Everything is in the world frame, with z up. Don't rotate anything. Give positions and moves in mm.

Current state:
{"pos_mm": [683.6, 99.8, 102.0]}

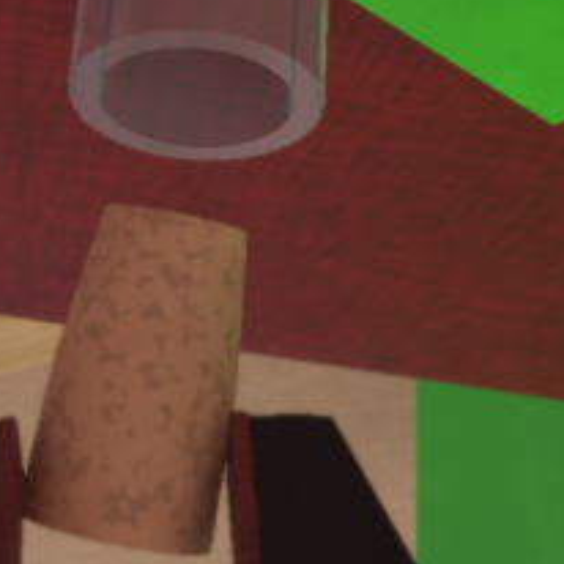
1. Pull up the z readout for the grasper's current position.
102.0
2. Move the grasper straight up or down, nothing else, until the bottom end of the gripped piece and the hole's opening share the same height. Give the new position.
[683.6, 99.8, 92.3]
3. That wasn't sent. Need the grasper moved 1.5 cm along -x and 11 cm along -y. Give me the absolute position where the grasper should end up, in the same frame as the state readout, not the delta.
[668.6, -10.2, 102.0]
